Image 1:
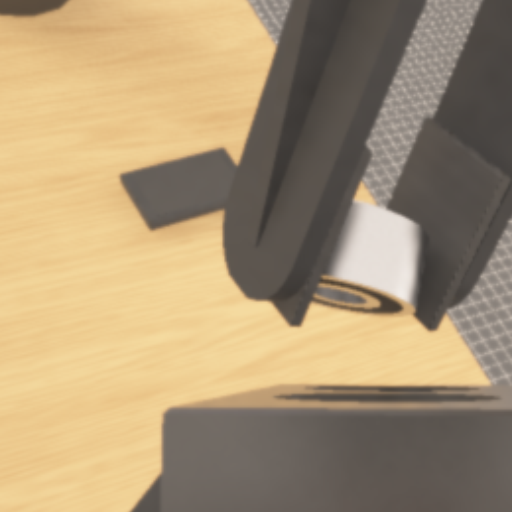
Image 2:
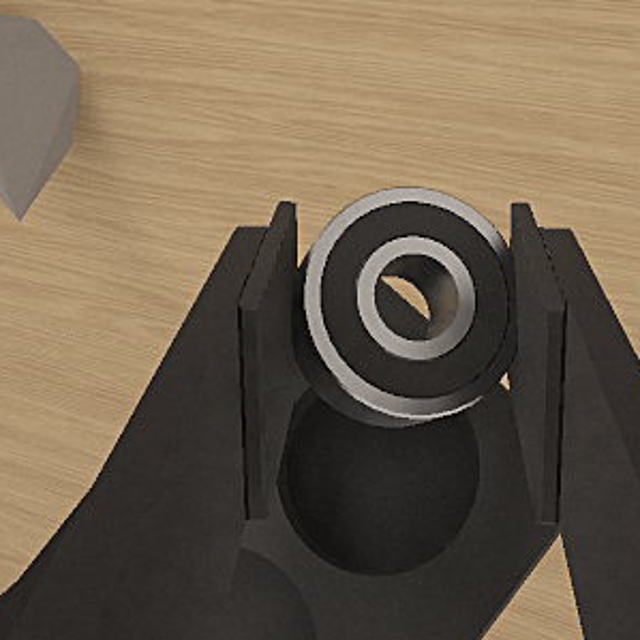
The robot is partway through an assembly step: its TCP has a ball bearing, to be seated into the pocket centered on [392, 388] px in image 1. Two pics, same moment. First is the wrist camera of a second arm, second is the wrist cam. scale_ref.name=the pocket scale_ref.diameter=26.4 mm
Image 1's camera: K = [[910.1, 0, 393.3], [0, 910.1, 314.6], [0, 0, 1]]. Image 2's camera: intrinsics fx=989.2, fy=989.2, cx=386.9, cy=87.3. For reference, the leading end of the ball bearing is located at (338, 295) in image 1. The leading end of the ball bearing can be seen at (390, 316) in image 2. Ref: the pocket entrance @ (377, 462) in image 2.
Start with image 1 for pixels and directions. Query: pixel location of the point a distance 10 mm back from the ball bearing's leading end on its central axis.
(351, 238)

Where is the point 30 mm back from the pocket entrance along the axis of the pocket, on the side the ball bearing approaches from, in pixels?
(393, 188)

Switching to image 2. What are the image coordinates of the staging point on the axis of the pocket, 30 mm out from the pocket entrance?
(369, 445)

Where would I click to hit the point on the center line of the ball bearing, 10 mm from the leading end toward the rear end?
(411, 301)

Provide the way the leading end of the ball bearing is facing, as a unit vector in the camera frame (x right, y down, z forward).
[-0.22, 0.38, 0.90]

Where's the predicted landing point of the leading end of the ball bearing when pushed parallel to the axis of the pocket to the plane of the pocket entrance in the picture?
(392, 337)

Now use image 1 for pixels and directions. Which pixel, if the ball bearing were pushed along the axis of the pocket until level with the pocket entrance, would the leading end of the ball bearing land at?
(337, 385)

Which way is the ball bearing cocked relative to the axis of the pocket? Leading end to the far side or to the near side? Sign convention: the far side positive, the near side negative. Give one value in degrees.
-8.3

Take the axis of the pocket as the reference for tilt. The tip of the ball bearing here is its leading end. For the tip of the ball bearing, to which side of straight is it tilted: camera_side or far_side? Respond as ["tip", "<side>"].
["tip", "camera_side"]

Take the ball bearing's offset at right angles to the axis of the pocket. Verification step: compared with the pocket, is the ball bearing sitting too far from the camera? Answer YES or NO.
YES

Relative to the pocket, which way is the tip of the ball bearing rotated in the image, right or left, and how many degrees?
Left, 11.5 degrees

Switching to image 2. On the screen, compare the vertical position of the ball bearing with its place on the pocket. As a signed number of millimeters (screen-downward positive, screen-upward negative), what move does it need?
+15.9 mm

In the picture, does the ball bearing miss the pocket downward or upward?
It misses upward in the picture.
